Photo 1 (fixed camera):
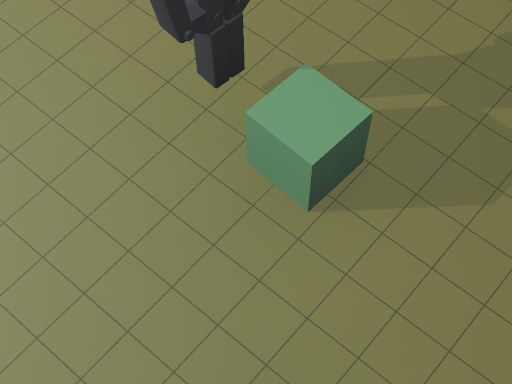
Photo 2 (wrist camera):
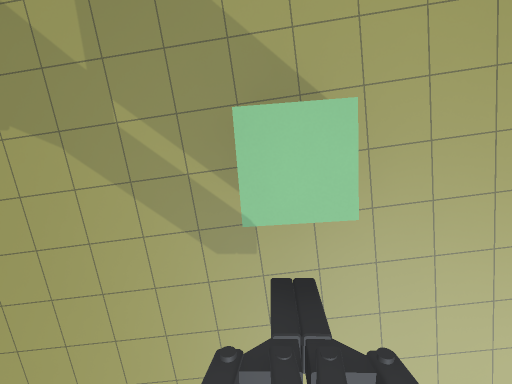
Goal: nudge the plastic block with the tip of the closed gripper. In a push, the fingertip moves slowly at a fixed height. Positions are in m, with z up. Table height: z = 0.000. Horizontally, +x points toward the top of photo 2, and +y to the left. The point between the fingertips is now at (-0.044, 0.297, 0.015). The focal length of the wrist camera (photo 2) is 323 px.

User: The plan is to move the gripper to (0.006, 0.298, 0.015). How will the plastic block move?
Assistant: It slides along with almost no turn.

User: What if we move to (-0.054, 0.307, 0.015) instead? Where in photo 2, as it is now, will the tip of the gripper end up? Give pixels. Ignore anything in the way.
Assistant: (267, 315)
